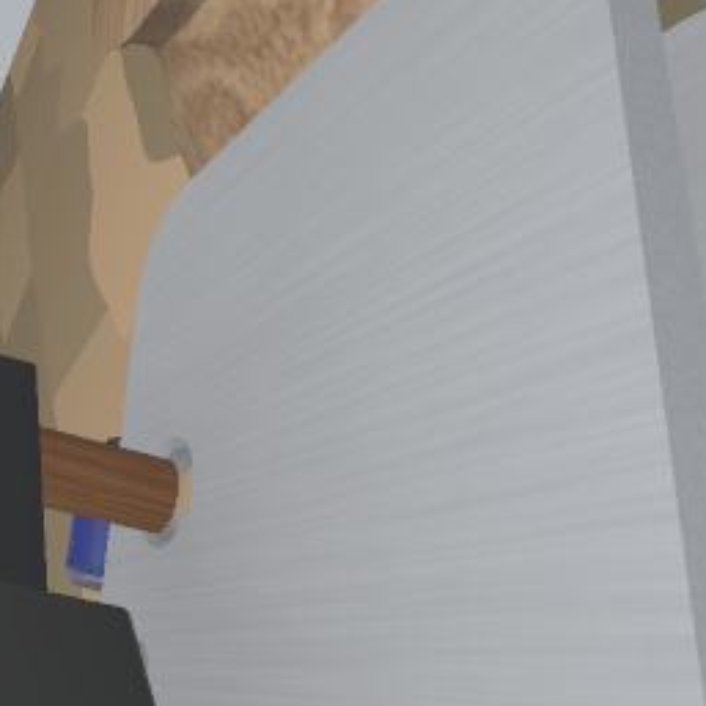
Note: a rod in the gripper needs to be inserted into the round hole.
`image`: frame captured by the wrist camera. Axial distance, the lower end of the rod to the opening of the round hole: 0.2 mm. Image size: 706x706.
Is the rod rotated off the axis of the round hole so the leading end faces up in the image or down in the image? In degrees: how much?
0 degrees
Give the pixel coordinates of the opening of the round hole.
[165, 491]
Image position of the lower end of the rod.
[161, 496]
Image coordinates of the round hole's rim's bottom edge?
[155, 538]
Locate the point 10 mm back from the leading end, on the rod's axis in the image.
[99, 480]
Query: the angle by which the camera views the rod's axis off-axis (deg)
65 degrees
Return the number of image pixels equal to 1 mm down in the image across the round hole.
6.8
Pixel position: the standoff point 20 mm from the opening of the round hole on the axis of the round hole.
[40, 460]
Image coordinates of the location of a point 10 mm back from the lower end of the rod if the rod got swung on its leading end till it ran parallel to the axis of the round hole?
[99, 480]
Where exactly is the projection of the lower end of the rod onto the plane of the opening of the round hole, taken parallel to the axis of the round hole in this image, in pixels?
[162, 496]
